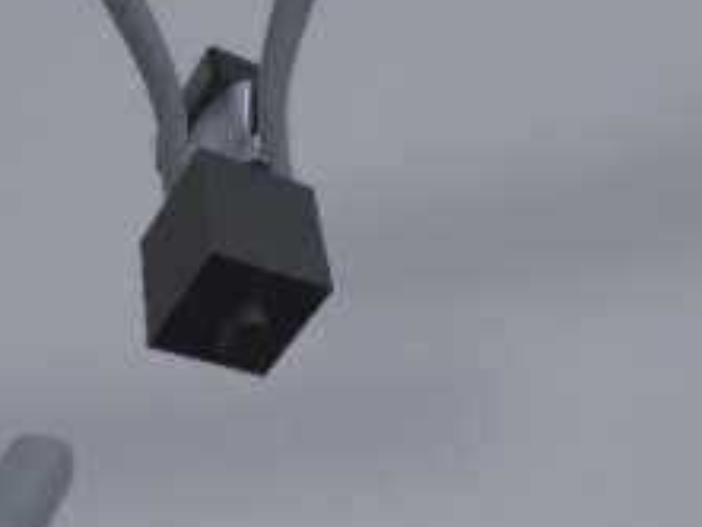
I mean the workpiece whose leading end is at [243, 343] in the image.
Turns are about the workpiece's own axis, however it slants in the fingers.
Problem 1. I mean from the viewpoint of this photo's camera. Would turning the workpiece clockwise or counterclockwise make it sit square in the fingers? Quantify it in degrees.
counterclockwise, 28.3 degrees
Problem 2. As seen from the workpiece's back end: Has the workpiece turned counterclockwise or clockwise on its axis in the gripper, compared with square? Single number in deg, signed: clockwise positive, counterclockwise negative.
-28.3
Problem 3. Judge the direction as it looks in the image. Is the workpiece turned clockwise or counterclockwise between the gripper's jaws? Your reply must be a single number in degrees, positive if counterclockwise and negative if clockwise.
-28.3
